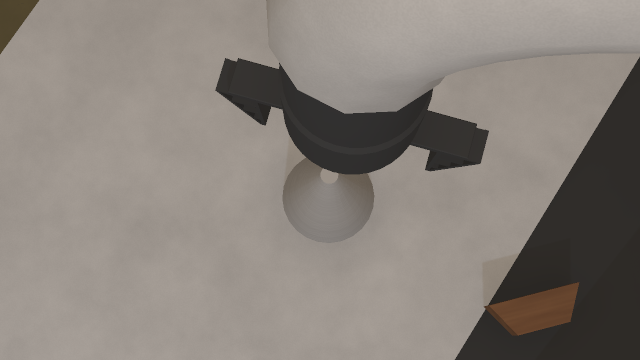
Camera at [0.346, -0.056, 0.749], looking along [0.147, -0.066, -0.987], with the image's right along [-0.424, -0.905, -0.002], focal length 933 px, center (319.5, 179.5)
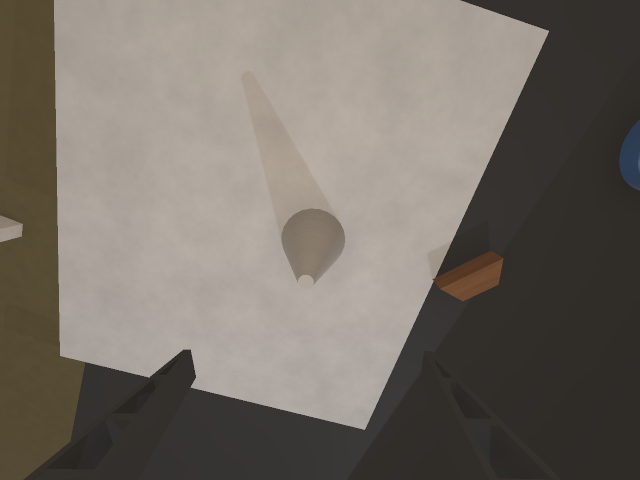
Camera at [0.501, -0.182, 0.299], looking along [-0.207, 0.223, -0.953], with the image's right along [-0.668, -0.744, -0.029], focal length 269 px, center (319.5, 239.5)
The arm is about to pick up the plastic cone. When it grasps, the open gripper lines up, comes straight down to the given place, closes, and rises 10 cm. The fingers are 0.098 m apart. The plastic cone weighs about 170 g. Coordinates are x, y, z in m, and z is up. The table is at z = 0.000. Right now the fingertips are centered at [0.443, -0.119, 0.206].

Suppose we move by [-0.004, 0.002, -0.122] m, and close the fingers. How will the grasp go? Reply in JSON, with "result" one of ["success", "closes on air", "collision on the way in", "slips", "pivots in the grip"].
{"result": "success"}

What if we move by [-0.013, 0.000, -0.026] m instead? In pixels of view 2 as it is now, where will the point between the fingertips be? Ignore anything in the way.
[326, 343]

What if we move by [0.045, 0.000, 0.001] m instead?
[227, 294]

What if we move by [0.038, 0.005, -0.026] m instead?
[249, 283]

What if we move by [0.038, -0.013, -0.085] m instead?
[292, 228]

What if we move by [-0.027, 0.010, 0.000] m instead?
[331, 412]

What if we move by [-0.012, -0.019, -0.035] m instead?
[351, 311]

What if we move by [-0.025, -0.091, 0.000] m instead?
[530, 276]

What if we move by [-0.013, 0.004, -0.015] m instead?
[319, 362]
